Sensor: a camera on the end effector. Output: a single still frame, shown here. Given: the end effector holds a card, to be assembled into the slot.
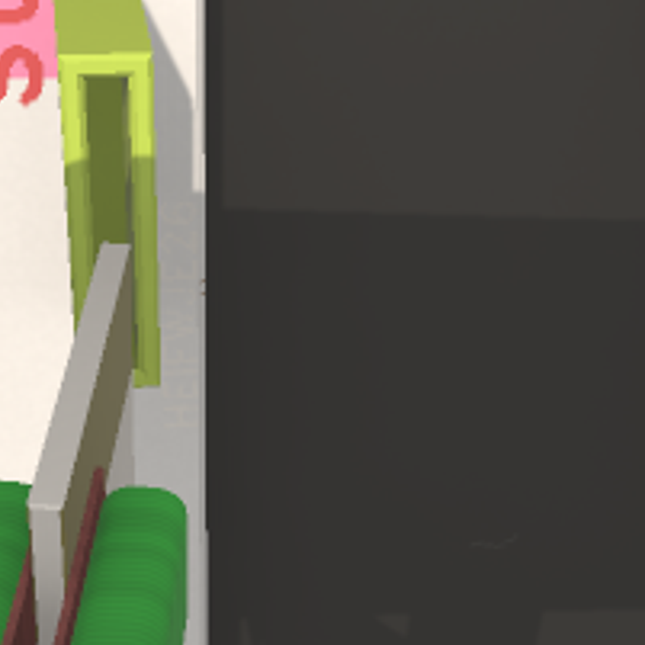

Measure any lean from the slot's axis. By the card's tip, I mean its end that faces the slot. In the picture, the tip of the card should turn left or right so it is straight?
left
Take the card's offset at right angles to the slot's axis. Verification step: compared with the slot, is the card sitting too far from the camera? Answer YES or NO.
YES
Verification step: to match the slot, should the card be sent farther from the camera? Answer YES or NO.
NO
